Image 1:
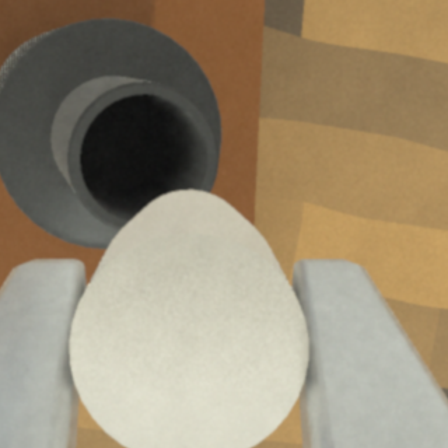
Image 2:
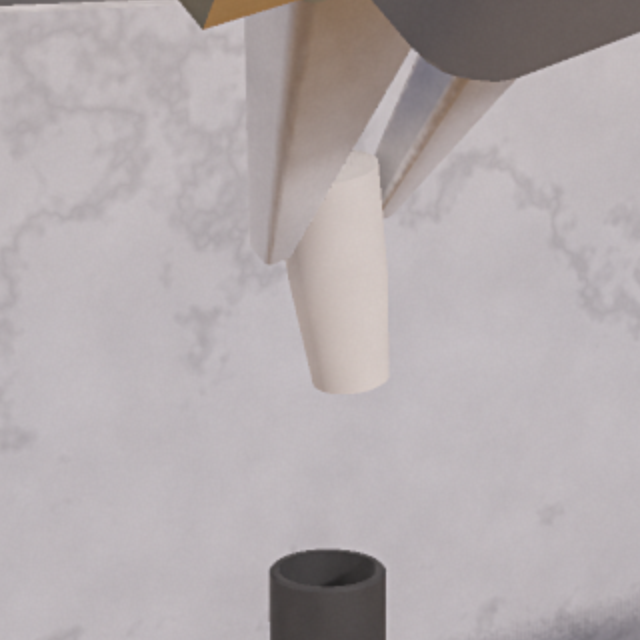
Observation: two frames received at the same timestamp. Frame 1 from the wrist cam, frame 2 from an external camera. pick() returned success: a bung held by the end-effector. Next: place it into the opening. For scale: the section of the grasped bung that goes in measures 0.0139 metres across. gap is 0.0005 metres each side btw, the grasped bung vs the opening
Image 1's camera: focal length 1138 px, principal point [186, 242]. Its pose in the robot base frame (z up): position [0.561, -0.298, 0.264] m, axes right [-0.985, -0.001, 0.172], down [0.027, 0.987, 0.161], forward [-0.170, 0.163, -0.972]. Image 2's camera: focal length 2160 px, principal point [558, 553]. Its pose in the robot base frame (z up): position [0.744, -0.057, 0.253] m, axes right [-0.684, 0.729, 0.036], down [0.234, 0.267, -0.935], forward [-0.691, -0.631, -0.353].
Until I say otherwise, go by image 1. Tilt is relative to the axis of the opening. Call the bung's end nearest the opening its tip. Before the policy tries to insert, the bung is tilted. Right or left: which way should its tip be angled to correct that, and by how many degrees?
Left, 10 degrees
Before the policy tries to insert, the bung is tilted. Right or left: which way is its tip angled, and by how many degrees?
Right, 10 degrees
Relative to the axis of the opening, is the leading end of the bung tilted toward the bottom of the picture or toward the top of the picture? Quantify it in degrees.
up, 1°
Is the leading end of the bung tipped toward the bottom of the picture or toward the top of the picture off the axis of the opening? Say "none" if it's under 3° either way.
none
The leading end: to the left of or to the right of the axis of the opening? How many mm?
0 mm
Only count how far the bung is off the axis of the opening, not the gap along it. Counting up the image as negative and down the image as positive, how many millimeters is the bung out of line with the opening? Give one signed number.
+5 mm
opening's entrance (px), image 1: [144, 159]
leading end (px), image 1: [188, 251]
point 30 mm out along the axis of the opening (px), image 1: [190, 189]
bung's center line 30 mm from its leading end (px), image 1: [189, 344]
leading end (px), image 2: [350, 378]
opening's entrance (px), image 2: [327, 568]
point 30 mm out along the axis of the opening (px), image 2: [327, 376]
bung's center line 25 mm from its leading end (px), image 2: [330, 212]
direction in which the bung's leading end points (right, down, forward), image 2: [0.07, 0.87, 0.48]
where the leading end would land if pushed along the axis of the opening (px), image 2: [350, 578]
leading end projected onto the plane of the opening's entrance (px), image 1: [142, 206]
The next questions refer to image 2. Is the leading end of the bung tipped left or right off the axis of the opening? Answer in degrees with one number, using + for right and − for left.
7
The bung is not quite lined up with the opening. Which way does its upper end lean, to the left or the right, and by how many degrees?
To the left, 7°
